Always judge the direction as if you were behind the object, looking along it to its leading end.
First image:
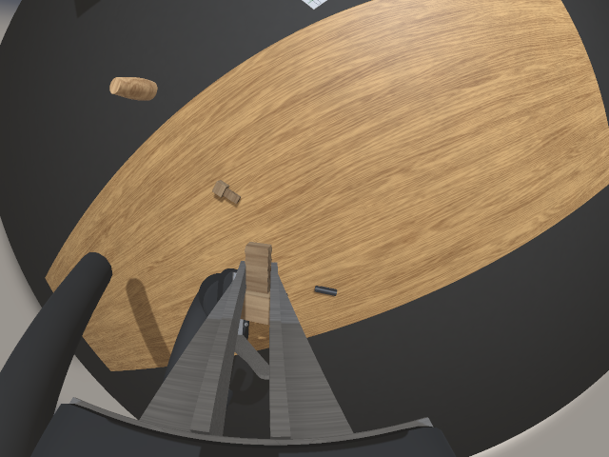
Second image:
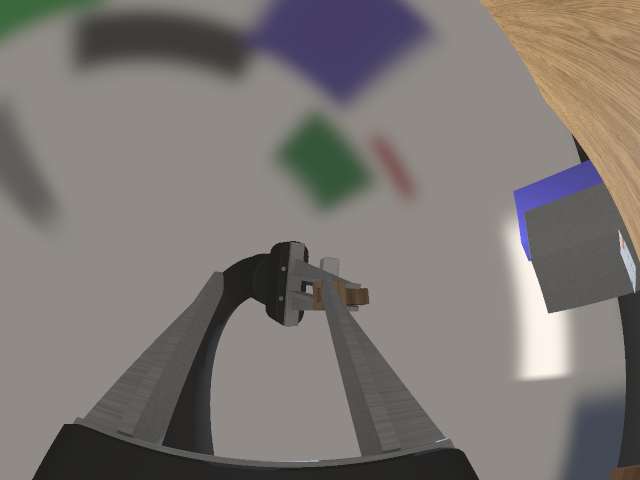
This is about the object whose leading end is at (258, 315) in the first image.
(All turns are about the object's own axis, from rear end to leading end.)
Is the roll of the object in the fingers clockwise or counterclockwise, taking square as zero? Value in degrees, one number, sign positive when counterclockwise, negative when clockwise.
-15
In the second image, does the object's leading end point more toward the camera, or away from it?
toward
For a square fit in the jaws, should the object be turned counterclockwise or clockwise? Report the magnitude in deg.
counterclockwise, 15°
